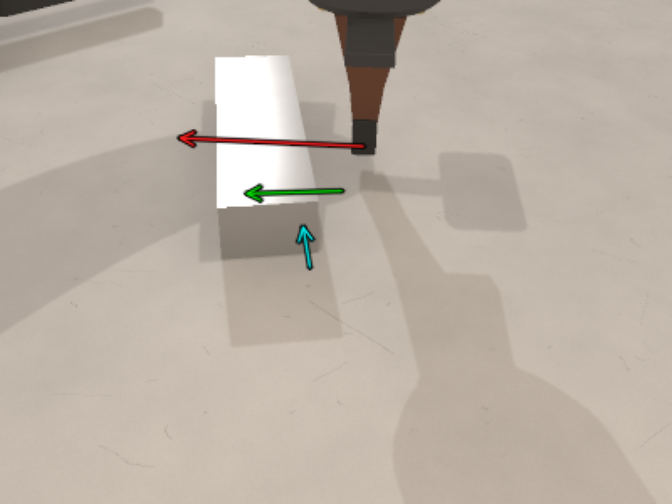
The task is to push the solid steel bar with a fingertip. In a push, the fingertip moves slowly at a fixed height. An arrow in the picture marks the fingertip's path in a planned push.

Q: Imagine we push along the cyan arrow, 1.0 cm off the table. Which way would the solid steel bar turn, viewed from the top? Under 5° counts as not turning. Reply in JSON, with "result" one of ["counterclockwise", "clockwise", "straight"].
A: {"result": "straight"}
